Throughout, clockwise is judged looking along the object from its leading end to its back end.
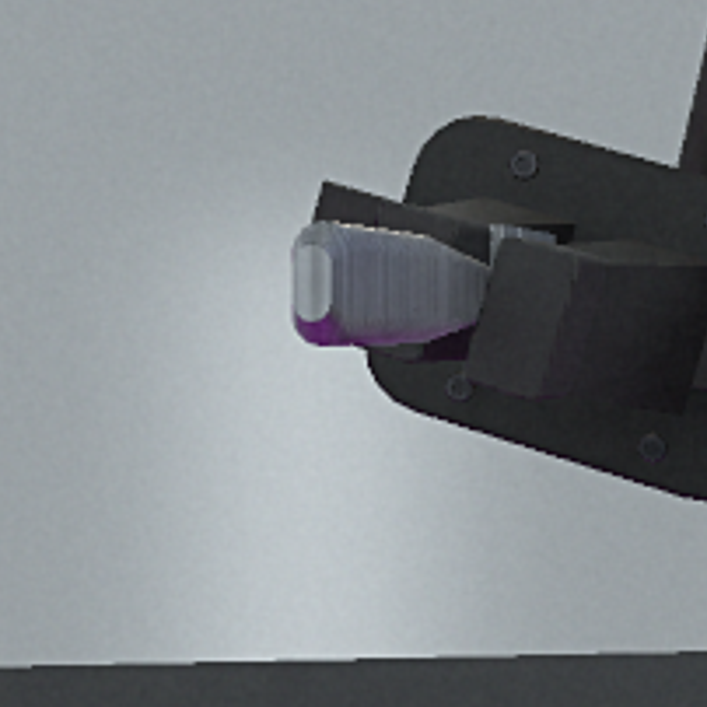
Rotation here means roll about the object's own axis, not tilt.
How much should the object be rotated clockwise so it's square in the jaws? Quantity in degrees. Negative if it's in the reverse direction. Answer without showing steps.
16
